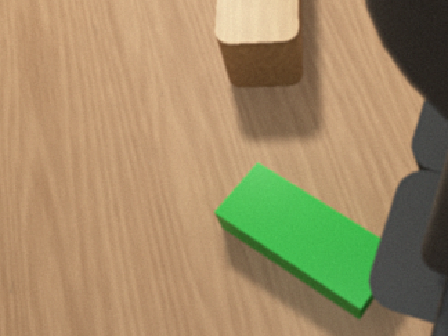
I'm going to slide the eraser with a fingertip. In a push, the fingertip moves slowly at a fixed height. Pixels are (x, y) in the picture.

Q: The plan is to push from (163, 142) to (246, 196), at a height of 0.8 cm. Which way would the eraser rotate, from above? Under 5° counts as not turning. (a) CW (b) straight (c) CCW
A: b
